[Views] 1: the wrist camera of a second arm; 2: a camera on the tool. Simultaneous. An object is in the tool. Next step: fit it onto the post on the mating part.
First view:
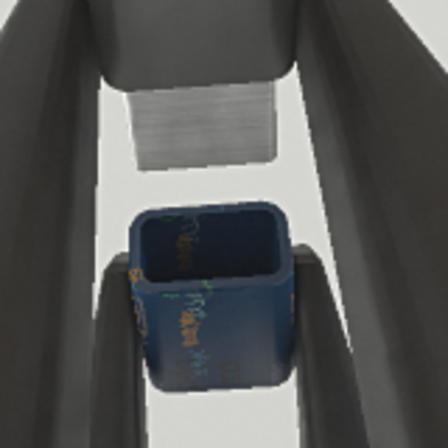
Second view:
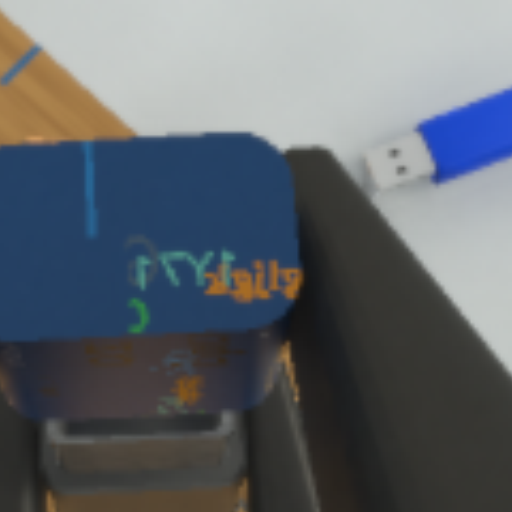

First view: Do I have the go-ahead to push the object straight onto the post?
Yes. It's lined up and straight, so push it straight on.

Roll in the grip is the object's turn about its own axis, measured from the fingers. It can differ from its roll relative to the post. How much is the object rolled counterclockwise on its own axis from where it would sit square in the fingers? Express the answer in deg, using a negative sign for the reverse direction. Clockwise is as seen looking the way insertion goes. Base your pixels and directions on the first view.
-1

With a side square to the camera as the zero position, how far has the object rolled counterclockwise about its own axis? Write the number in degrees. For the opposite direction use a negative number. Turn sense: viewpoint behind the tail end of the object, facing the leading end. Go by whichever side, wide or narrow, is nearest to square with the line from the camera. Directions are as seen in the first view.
1
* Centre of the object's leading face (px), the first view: x=209, y=245
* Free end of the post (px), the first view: x=203, y=138
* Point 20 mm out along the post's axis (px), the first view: x=210, y=222
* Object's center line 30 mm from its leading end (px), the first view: x=218, y=345
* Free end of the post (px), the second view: x=138, y=394
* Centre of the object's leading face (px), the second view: x=136, y=334
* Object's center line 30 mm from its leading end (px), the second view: x=125, y=237
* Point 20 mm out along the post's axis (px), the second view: x=133, y=349
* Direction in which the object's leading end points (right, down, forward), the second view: [0.08, 0.32, 0.94]
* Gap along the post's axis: 25.8 mm
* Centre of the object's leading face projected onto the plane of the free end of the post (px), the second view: x=141, y=394
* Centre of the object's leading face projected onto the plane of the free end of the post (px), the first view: x=200, y=138
